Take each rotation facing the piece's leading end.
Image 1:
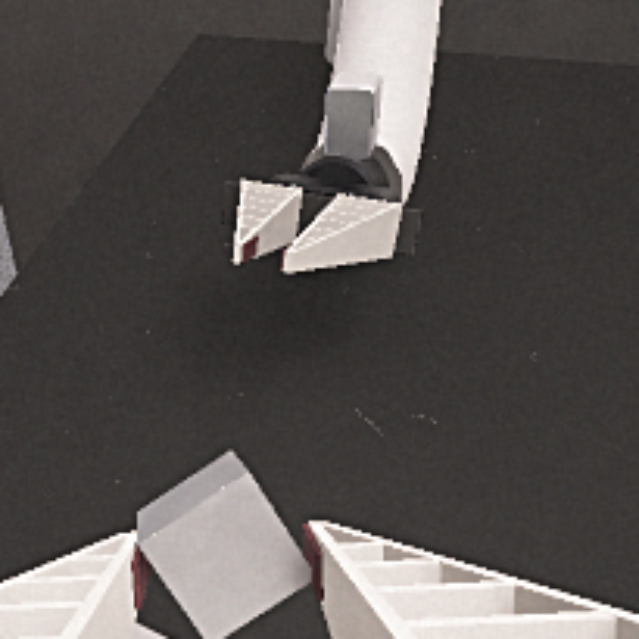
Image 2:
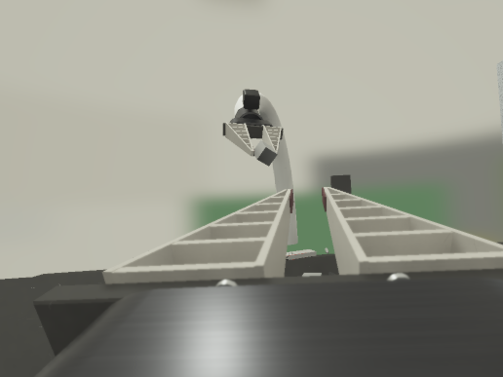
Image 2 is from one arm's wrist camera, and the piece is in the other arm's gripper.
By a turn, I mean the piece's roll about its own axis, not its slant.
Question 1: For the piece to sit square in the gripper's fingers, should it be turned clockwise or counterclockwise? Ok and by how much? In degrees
30 deg counterclockwise
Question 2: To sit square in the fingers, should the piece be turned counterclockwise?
Yes
